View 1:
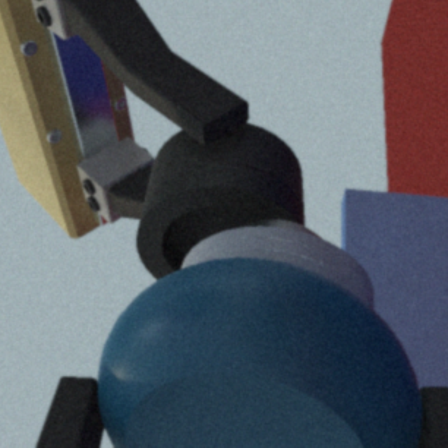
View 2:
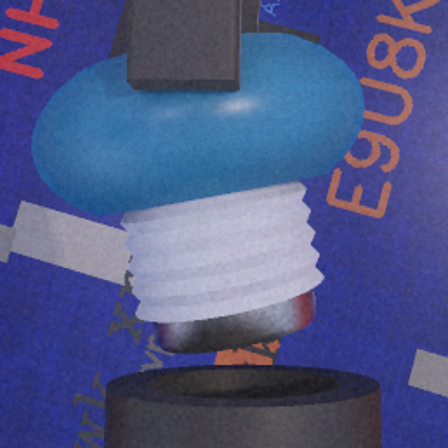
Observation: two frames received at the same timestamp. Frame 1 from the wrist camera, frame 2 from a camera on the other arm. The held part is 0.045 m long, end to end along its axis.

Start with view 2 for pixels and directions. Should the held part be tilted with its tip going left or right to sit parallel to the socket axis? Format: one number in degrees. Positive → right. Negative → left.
-10
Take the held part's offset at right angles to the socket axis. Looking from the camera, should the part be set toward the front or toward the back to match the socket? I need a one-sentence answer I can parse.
It should be set toward the front.
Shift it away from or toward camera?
Toward
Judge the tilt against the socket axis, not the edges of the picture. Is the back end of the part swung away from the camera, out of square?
No
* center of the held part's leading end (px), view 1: [278, 267]
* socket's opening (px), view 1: [221, 249]
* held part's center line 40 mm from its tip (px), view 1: [249, 434]
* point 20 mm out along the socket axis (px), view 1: [214, 326]
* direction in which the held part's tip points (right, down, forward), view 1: [0.16, -0.41, 0.90]
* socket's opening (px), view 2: [243, 382]
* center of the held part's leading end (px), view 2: [237, 330]
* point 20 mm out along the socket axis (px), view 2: [243, 242]
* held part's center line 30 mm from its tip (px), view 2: [204, 149]
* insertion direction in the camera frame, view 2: [0.00, 0.98, -0.18]
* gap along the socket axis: 6.2 mm
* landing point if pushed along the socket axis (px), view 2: [237, 369]
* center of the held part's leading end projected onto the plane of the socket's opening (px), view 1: [278, 245]
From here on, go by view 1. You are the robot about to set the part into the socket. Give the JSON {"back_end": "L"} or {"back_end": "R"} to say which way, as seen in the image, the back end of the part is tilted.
{"back_end": "L"}
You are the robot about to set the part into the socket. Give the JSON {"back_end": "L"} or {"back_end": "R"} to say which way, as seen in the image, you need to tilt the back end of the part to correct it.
{"back_end": "R"}
